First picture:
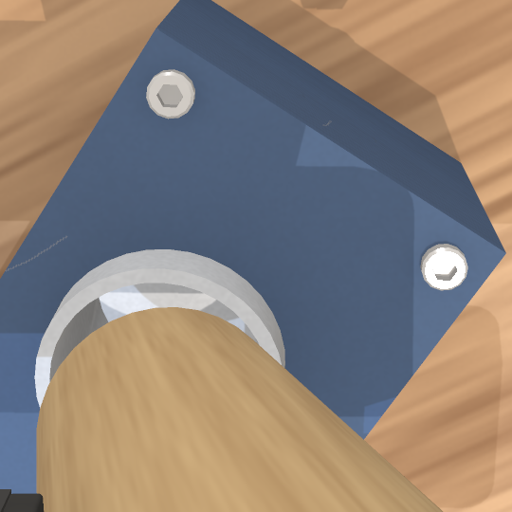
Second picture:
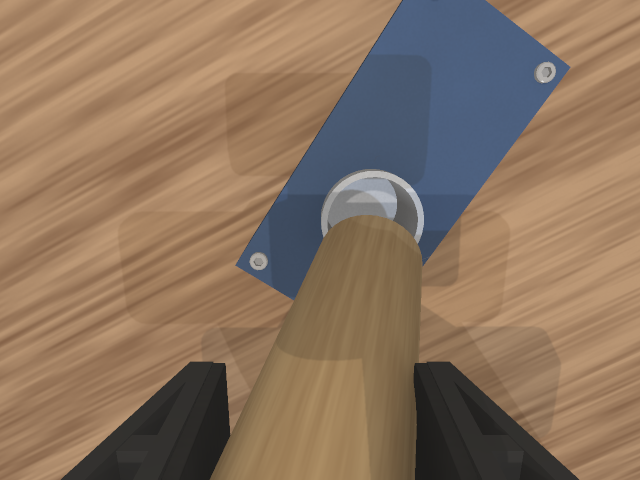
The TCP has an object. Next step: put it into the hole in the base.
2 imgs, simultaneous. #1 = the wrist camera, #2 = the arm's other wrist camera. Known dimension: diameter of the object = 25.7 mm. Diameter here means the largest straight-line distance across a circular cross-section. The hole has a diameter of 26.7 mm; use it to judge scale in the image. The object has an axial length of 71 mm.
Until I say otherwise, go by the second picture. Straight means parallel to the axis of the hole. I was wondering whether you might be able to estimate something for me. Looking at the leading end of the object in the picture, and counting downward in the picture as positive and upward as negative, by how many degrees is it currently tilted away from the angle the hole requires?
-14°
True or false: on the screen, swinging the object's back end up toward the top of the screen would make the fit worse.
False
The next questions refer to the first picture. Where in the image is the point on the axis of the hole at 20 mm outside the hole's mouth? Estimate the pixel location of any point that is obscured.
(134, 475)
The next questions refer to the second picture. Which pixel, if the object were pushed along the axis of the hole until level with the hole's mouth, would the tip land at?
(361, 239)
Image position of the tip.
(370, 257)
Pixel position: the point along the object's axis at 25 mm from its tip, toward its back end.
(354, 320)
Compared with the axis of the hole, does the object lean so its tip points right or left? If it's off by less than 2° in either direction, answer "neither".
Right
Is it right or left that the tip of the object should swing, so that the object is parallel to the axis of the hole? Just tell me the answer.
Left
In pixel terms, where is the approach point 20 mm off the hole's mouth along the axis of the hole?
(383, 238)
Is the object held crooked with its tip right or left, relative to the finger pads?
Right
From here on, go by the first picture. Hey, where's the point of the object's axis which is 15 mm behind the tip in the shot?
(183, 471)
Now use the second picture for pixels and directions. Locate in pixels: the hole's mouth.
(372, 222)
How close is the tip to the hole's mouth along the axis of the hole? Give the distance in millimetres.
19.2 mm
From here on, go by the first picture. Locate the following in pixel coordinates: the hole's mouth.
(159, 385)
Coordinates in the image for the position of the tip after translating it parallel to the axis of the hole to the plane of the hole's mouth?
(183, 346)
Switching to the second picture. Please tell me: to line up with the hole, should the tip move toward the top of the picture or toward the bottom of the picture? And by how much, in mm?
Up, 5.1 mm
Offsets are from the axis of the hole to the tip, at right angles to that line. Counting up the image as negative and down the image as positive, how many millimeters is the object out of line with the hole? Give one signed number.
+5.1 mm
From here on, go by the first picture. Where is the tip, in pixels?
(163, 428)
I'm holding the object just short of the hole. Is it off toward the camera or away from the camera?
It's off toward the camera.
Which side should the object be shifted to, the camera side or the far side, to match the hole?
The far side, 5.7 mm.
